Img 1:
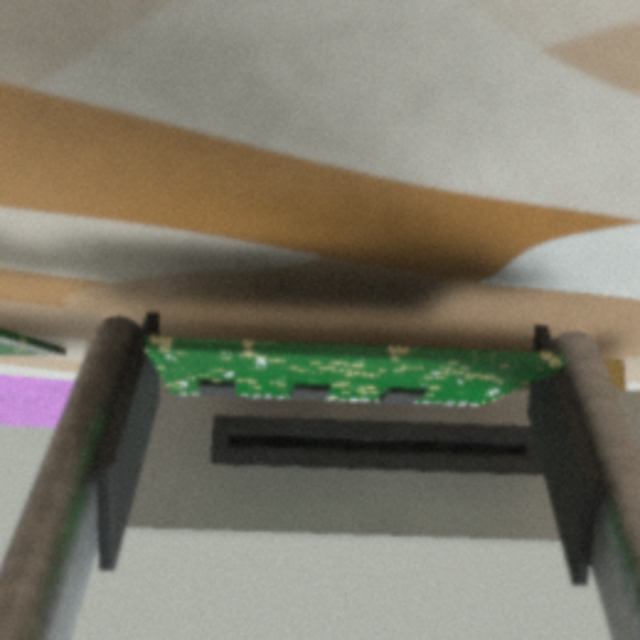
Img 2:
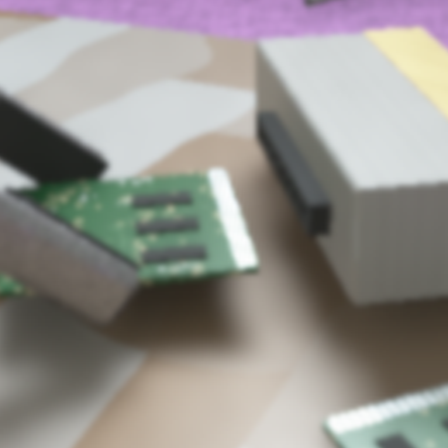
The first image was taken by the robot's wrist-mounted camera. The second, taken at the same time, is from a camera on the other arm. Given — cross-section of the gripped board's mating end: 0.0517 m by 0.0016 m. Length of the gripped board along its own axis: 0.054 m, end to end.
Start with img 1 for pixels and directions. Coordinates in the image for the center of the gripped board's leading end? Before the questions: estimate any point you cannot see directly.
(327, 394)
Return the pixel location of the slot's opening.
(378, 444)
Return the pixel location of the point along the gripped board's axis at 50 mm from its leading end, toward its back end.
(355, 356)
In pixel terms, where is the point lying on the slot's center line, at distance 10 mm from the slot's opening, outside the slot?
(383, 442)
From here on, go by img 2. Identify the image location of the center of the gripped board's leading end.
(240, 217)
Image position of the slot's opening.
(279, 169)
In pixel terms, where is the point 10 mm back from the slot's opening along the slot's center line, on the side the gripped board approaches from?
(238, 172)
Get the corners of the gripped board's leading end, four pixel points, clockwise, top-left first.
(224, 170), (258, 265), (258, 272), (224, 176)
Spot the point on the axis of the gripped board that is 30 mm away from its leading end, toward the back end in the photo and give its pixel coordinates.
(109, 228)
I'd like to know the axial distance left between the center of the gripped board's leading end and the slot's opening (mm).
11.4 mm
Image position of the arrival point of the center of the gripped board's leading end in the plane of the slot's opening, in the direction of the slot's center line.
(288, 213)
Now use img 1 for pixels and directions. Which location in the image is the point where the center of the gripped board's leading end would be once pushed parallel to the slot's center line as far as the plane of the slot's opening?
(325, 400)
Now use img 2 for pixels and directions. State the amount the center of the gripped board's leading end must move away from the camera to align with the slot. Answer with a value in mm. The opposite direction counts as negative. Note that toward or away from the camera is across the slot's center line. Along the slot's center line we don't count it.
5.7
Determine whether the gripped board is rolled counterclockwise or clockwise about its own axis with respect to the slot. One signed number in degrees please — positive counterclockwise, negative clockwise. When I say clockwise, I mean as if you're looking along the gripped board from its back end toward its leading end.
0
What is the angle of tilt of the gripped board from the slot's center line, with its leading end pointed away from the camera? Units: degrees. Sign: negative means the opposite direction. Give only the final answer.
-2
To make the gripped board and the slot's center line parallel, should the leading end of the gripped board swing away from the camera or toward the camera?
away
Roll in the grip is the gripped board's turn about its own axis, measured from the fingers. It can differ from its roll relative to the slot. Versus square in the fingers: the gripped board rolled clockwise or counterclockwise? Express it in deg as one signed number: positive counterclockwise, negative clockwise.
0
